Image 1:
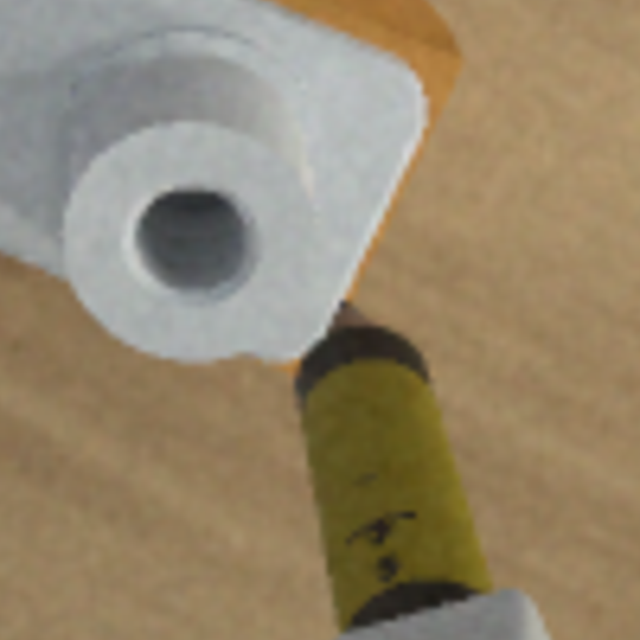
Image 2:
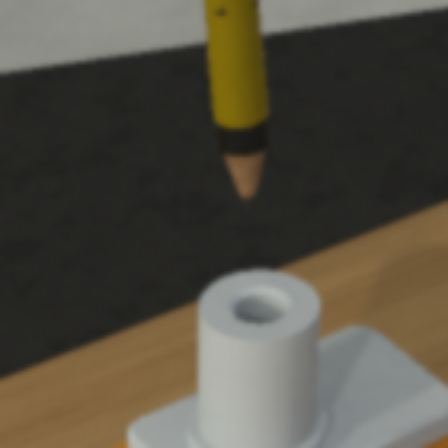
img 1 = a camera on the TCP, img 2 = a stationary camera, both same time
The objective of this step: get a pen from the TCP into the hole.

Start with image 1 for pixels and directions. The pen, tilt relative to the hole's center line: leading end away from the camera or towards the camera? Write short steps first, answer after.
If it were straight, the pen would be seen about 20° from end-on
It's seen about 25° from end-on
Its back end leans 25 - 20 = 5° away from the camera, so its leading end points towards the camera
=> Towards

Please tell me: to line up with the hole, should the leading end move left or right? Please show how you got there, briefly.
Leading end at [344, 306], hole at [191, 243]
Gap along the axis ≈ 28.1 mm
Pushed straight in, it lands at [323, 198]
Its miss has a component of 135.7 px right
Scale that way ≈ 11.83 px/mm
Offset = 135.7 / 11.83 = 11.5 mm
=> Left

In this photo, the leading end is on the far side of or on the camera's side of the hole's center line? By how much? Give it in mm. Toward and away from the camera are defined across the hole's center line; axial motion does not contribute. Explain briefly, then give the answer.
Image 1: leading end at [344, 306], hole at [191, 243]
Image 2: leading end at [249, 209], hole at [259, 305]
Let g be the gap along the axis, d the offset away from image 1's camera, and s the offset to the right in image 1
s ≈ 11.5 mm
In image 1 it looks 4.6 mm out along the axis: 0.31 g + 0.95 d - 0.08 s = 4.6
In image 2 it looks 16.2 mm out along the axis: 0.82 g + 0.25 d - 0.52 s = 16.2
Solving: g = 28.1 mm, d = -3.3 mm
=> 3.3 mm to the camera's side
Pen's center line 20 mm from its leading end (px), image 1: [372, 427]
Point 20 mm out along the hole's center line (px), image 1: [192, 321]
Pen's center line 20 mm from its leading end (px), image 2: [240, 108]
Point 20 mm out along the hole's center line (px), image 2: [261, 211]
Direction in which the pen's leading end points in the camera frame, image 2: [0.03, 0.92, 0.38]
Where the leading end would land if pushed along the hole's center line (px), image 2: [247, 344]

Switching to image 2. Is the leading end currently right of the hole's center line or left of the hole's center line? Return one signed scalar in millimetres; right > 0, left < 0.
-2.1

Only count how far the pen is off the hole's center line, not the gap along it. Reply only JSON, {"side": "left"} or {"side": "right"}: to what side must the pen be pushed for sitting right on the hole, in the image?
{"side": "right"}
